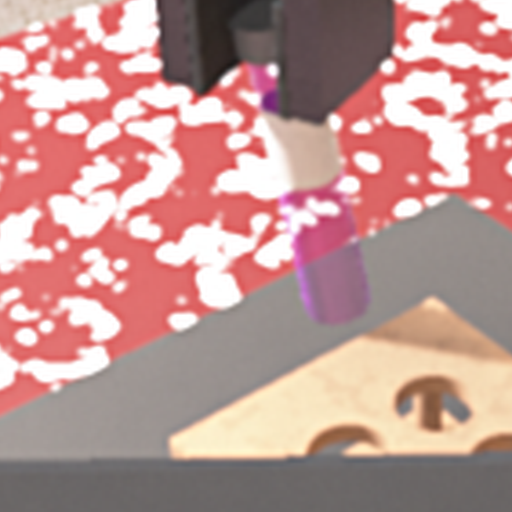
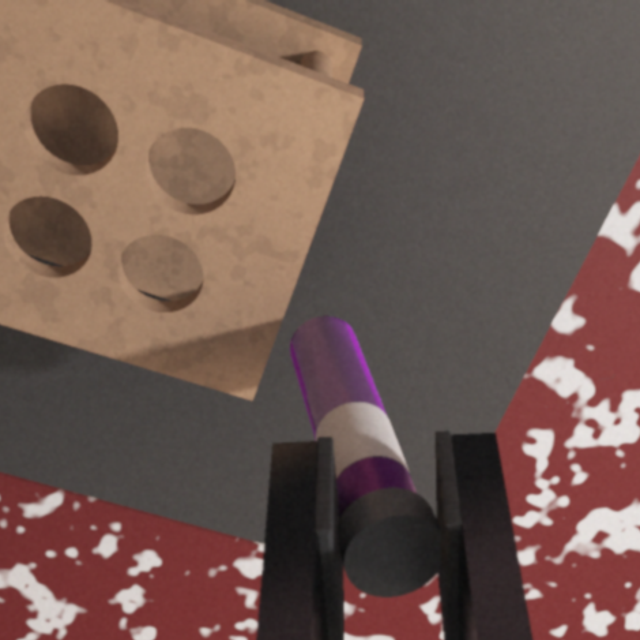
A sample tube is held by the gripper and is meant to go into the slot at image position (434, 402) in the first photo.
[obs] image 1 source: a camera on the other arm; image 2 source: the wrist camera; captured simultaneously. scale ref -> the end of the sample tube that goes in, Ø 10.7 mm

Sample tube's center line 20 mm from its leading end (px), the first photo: (317, 207)
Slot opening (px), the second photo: (160, 274)
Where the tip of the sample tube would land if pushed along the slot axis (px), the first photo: (339, 312)
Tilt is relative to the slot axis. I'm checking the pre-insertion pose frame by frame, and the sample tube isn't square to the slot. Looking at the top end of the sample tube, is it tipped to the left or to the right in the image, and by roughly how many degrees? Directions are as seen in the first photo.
To the left, about 9°
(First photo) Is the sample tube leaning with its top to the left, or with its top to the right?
Top to the left
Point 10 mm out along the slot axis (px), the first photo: (435, 354)
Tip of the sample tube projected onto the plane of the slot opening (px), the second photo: (322, 340)
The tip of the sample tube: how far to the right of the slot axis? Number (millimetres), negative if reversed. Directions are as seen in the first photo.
-15.1
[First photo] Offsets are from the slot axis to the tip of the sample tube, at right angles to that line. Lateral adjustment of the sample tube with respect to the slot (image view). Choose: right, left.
Right
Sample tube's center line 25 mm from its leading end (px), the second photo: (351, 429)
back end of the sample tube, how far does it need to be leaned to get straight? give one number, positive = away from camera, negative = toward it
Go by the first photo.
-5°
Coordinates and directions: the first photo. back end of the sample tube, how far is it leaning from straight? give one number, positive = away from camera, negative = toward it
+5°
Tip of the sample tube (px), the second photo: (322, 343)
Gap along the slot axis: 1.0 mm
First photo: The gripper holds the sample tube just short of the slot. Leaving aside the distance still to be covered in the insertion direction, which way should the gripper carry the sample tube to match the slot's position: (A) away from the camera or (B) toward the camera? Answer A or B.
B
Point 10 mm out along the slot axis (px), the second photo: (152, 306)
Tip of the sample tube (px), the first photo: (339, 308)
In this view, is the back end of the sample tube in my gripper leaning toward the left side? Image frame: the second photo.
No
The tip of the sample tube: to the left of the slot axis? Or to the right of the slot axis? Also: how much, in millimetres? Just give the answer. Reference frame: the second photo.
Right, 25.9 mm
